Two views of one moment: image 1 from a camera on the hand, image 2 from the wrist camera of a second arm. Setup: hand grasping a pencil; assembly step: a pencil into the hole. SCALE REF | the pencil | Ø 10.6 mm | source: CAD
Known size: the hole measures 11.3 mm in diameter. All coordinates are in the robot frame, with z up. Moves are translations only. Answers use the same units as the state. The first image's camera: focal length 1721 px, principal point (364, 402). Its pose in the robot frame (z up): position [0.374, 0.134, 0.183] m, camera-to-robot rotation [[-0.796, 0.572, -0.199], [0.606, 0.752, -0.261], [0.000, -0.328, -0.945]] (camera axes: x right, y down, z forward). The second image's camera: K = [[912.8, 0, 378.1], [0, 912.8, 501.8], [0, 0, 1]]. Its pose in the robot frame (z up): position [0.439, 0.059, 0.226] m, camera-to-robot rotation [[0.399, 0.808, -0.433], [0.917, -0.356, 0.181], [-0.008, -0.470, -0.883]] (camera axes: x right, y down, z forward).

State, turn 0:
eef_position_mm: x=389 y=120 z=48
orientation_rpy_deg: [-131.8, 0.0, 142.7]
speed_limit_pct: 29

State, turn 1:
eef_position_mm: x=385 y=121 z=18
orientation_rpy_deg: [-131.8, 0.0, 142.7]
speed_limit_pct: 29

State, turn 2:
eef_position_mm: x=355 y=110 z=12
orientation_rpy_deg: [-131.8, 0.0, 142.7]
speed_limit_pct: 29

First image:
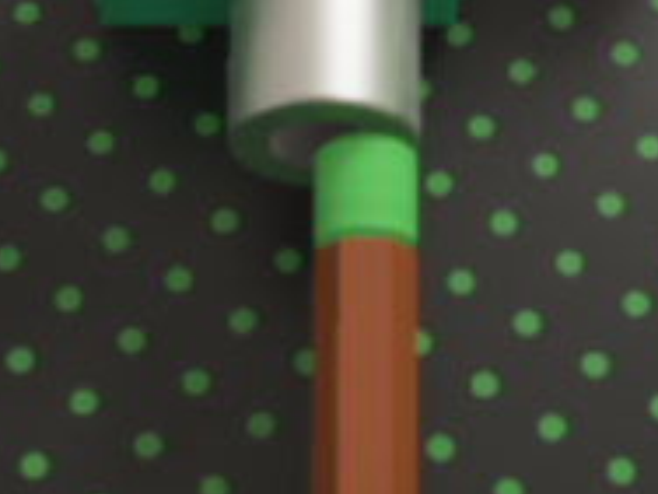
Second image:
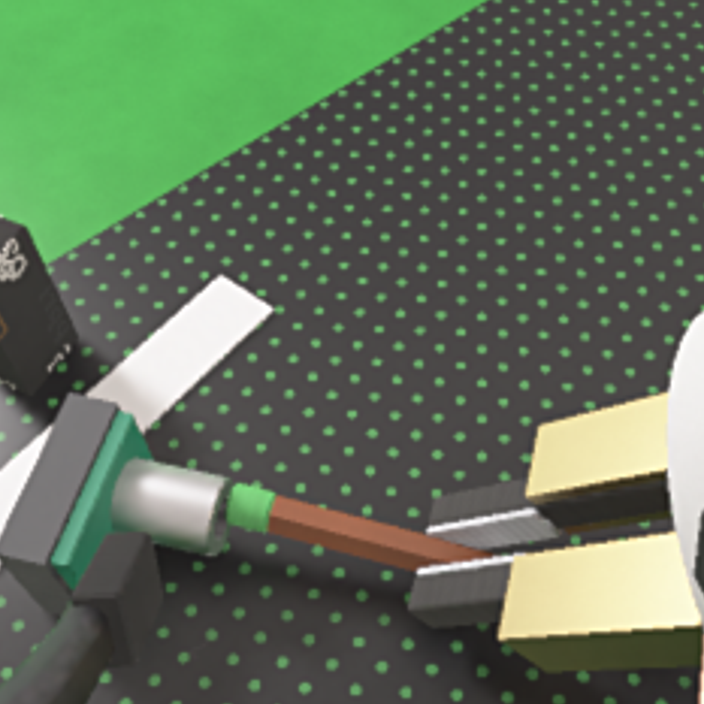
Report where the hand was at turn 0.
x=389 y=120 z=48

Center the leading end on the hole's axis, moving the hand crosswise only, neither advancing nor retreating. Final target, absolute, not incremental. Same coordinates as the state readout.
x=359 y=107 z=12
